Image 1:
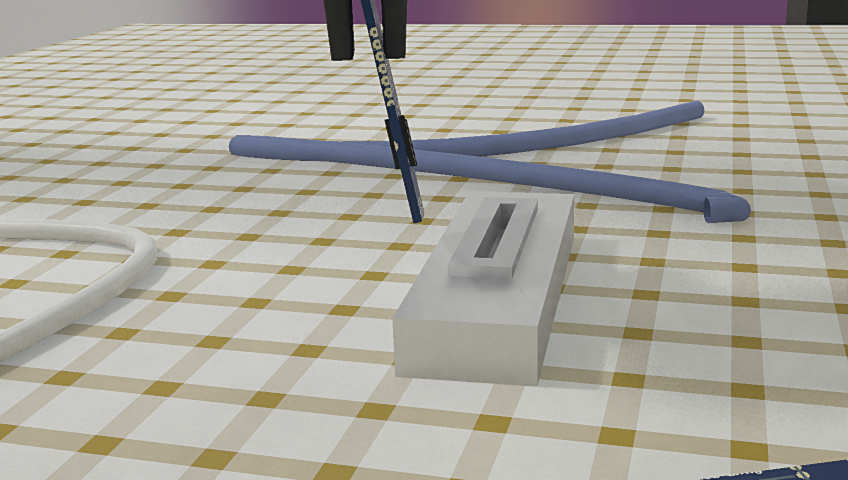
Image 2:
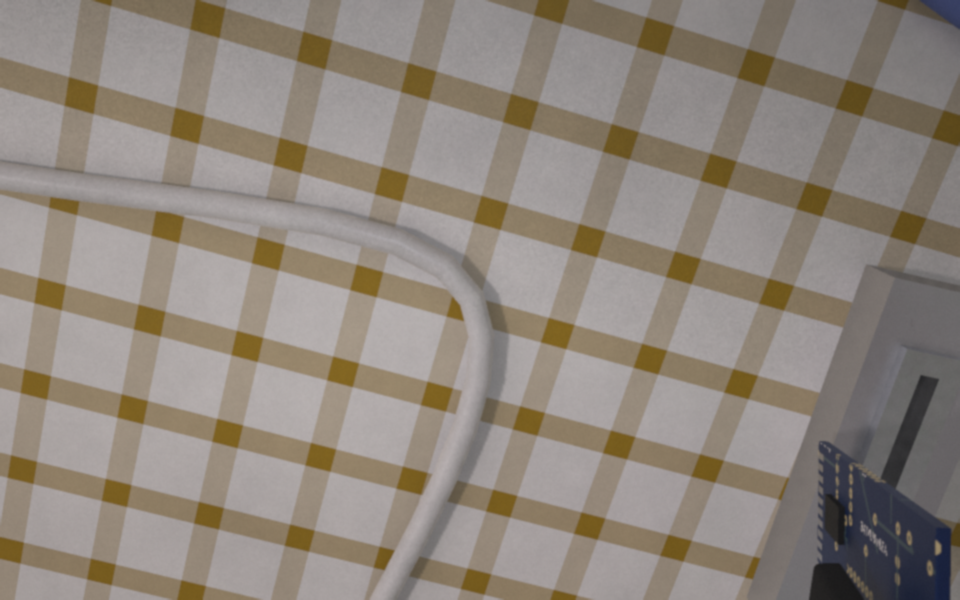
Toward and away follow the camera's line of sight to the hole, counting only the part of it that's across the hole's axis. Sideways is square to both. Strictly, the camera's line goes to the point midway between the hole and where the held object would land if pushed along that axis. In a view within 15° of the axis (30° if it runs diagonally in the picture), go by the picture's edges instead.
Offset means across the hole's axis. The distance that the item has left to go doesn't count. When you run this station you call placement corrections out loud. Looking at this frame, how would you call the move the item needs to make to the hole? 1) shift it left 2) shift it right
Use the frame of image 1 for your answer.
2

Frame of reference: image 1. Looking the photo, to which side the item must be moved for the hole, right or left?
Right

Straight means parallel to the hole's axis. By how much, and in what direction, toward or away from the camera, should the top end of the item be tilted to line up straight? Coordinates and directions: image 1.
15.0° toward the camera

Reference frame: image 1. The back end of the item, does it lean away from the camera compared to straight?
Yes

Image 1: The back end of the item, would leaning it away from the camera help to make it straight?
No

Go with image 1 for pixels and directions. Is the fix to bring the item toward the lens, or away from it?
Away from the lens, 11.0 mm.

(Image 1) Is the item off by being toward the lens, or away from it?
Toward the lens, 11.0 mm.

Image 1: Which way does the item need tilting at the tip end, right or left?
Left
